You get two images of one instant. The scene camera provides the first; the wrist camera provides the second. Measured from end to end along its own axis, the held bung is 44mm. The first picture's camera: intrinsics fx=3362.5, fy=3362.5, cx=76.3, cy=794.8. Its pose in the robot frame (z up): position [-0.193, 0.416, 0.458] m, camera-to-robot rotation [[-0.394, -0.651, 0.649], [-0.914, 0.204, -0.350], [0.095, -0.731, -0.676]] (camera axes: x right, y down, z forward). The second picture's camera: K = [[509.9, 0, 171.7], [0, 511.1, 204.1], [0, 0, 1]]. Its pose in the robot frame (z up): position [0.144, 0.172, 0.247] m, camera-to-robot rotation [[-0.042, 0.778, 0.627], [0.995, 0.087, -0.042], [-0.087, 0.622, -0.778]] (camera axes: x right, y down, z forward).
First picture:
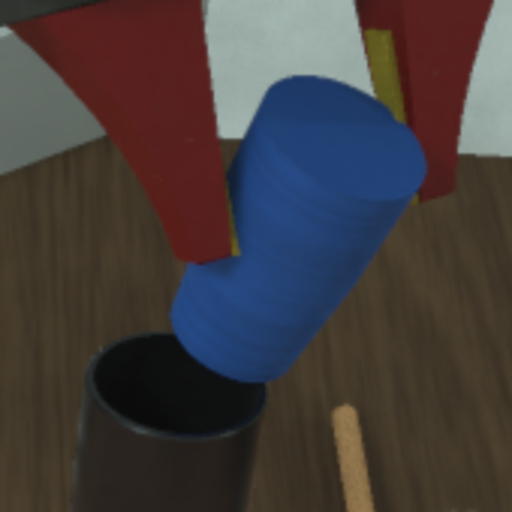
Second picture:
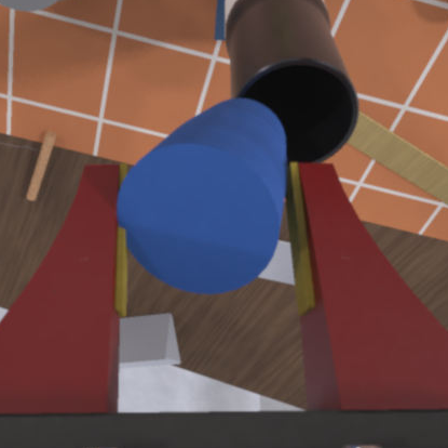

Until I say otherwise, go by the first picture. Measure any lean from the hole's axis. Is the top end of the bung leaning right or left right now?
Right
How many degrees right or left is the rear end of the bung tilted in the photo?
16.8° right.
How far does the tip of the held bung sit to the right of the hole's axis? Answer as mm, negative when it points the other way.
7.8
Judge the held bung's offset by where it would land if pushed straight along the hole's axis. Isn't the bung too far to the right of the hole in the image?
Yes
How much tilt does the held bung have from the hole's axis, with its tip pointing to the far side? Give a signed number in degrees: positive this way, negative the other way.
4.3
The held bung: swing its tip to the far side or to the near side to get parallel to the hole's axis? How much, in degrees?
4.3° to the near side
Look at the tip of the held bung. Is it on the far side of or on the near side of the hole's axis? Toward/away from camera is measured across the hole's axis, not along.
Far side
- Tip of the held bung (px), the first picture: (232, 334)
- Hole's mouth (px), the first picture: (177, 383)
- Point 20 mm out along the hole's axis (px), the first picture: (191, 281)
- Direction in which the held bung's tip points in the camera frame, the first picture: [-0.37, 0.61, 0.70]
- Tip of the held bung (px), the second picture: (239, 143)
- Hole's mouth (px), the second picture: (293, 119)
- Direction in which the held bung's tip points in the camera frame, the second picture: [0.29, -0.41, 0.86]
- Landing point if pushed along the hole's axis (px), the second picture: (239, 135)
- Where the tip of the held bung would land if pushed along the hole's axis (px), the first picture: (229, 351)
